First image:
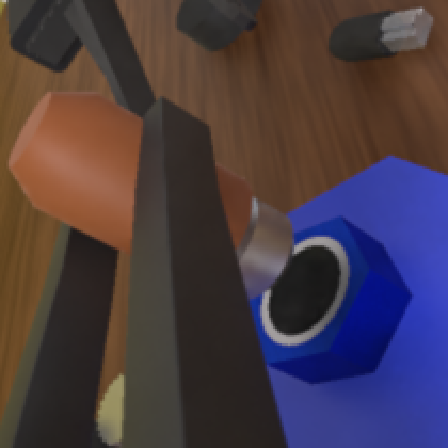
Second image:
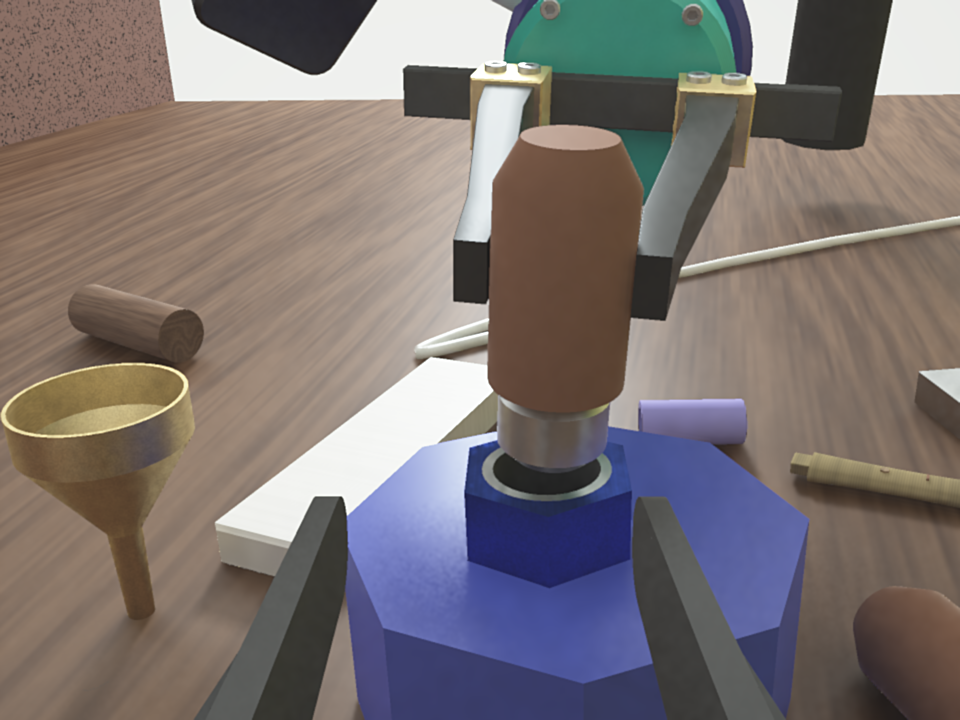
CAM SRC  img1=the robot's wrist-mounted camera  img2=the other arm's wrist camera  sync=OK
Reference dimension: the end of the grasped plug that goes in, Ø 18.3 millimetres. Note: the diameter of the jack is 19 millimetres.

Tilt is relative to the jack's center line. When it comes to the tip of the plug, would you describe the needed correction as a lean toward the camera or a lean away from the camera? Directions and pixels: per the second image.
Toward

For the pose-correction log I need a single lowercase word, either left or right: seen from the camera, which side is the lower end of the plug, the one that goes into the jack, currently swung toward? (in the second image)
left

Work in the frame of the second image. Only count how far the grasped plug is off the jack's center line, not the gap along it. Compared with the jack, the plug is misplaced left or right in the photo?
Right

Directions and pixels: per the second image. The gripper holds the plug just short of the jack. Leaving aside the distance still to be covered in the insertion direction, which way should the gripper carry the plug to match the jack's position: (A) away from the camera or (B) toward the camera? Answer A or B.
A
